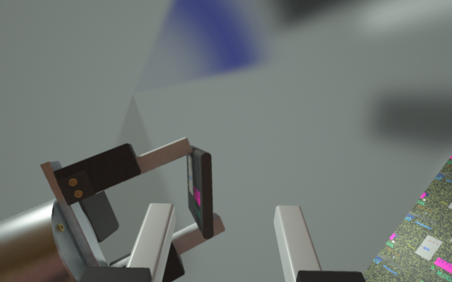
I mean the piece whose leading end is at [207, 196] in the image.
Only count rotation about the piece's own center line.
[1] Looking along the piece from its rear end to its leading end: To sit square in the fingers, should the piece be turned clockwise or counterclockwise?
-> Clockwise
